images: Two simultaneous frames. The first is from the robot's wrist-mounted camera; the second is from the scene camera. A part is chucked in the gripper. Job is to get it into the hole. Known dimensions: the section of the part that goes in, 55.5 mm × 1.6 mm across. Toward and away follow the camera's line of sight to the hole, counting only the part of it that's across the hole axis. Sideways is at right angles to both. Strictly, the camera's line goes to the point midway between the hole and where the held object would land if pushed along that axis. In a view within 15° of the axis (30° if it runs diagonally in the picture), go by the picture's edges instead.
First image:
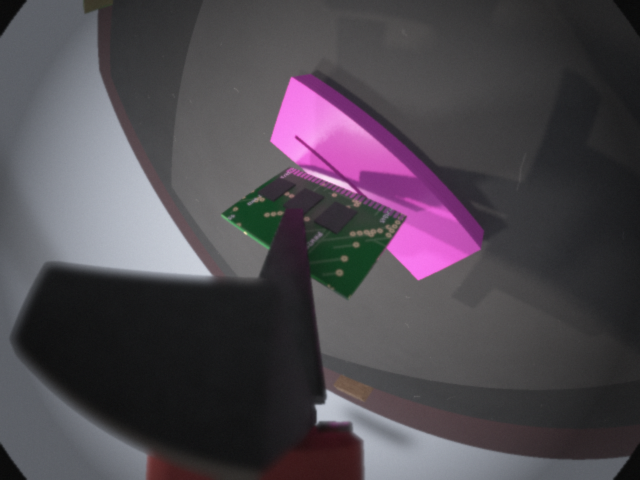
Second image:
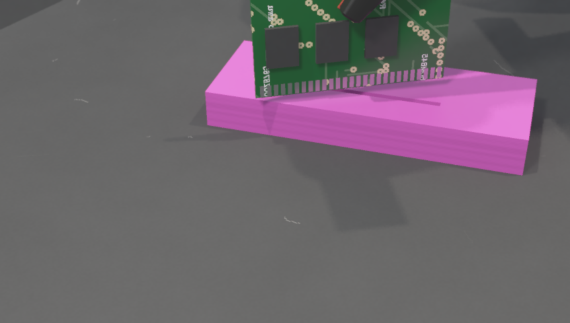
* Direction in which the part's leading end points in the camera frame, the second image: [0.02, 0.80, 0.60]
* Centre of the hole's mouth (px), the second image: (345, 90)
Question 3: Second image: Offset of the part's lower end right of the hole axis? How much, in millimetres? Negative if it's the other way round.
1
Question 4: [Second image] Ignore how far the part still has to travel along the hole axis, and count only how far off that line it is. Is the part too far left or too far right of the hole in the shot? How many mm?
Right, 1 mm
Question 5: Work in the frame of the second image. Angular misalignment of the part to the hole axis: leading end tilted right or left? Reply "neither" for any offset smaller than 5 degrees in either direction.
neither
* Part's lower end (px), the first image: (342, 188)
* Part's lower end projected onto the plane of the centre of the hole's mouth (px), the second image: (349, 95)
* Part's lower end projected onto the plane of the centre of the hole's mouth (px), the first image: (345, 185)
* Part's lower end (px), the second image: (350, 86)
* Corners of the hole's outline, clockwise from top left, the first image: (296, 135), (396, 225), (393, 228), (295, 138)
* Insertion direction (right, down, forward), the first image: [0.59, -0.59, 0.55]
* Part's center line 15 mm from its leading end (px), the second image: (351, 41)
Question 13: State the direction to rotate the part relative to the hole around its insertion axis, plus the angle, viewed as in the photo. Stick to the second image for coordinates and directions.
clockwise, 27°
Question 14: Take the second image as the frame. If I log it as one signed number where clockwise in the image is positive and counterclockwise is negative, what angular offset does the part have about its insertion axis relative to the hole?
-27°
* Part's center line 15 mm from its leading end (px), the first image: (318, 208)
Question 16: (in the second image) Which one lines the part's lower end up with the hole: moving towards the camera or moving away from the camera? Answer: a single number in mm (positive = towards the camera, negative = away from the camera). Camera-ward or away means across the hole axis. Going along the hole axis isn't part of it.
-3
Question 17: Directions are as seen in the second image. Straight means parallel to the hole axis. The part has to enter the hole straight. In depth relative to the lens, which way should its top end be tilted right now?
Away from the lens
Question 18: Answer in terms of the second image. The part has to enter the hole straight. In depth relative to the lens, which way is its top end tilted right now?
Toward the lens
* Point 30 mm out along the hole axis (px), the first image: (294, 219)
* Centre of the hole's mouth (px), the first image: (344, 178)
